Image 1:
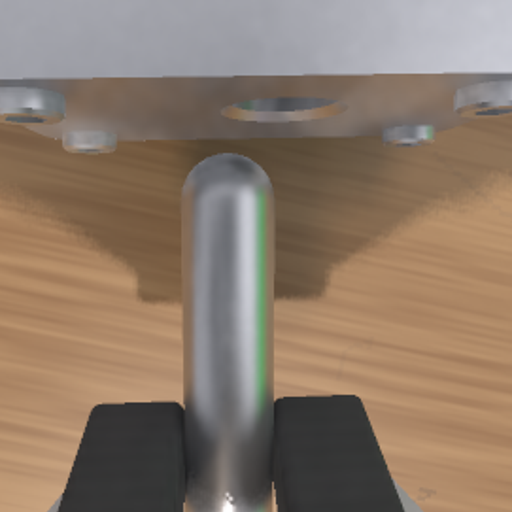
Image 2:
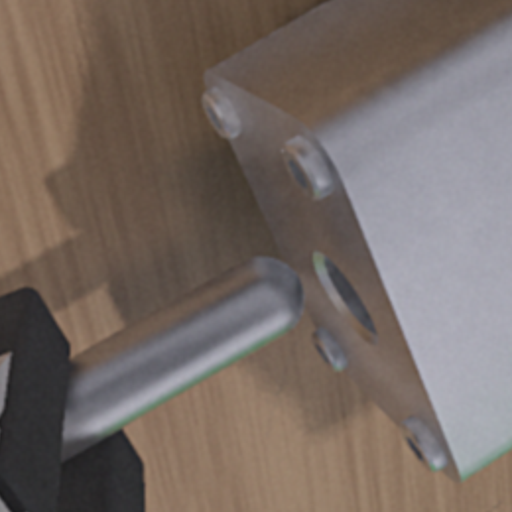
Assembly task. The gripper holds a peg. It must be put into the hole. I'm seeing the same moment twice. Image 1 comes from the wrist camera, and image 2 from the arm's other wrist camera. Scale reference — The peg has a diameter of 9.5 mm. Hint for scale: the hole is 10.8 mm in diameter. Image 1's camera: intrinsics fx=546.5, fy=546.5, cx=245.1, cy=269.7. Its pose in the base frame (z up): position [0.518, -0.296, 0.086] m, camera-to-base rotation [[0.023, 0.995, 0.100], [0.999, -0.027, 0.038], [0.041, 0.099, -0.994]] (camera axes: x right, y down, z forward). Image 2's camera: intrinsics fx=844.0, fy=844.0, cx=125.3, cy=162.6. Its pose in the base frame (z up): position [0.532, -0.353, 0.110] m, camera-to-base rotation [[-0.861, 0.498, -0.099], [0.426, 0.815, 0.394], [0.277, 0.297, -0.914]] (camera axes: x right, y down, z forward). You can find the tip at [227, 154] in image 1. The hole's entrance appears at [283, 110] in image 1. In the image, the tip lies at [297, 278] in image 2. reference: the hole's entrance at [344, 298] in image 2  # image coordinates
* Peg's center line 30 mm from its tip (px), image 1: [228, 441]
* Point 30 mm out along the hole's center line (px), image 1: [288, 404]
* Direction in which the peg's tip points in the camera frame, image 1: [0.00, -0.99, -0.12]
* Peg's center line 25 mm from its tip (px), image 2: [105, 387]
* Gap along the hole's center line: 4 mm
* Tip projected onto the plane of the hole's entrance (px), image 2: [327, 260]
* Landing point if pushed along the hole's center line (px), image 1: [226, 112]
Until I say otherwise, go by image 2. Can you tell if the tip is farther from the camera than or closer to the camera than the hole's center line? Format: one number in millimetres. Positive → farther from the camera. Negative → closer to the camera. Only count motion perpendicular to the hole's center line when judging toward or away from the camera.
-3
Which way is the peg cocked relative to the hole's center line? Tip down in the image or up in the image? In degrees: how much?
Down, 2°
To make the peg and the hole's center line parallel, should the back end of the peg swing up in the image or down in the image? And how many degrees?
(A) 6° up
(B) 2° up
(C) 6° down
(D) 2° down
D
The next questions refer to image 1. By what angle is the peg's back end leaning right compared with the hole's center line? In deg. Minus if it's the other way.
-1
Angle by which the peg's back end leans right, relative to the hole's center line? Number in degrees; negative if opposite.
-1
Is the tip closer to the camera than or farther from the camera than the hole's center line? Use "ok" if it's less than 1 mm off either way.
ok
